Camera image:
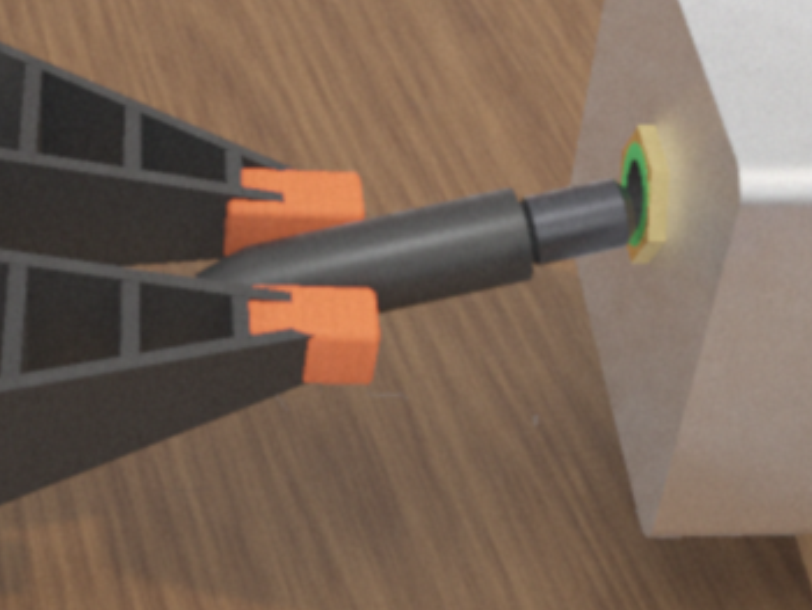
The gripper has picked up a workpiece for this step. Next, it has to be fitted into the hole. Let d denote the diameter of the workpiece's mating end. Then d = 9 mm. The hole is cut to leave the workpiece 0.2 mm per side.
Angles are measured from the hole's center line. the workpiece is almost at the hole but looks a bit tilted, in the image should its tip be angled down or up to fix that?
its tip should be angled down.
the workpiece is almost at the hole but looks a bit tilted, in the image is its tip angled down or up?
its tip is angled up.
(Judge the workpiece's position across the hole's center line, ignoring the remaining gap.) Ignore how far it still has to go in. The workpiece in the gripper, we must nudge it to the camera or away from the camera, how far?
Away from the camera, 4 mm.
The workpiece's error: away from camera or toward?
Toward the camera.
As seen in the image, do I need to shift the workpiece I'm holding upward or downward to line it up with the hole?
upward
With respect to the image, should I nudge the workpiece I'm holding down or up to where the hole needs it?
up
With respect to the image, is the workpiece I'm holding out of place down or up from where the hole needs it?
down
